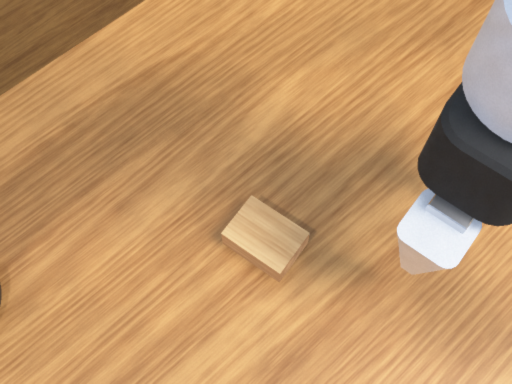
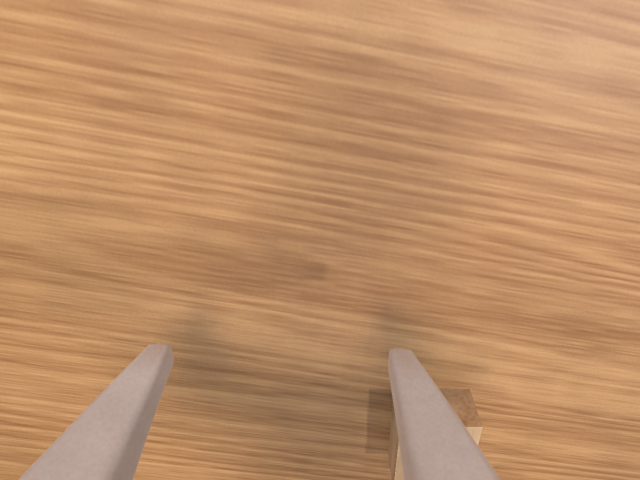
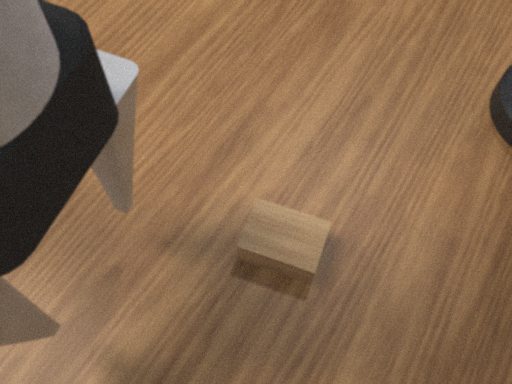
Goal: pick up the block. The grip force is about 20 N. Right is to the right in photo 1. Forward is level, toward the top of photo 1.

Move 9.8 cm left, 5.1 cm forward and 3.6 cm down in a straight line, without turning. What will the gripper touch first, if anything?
The block
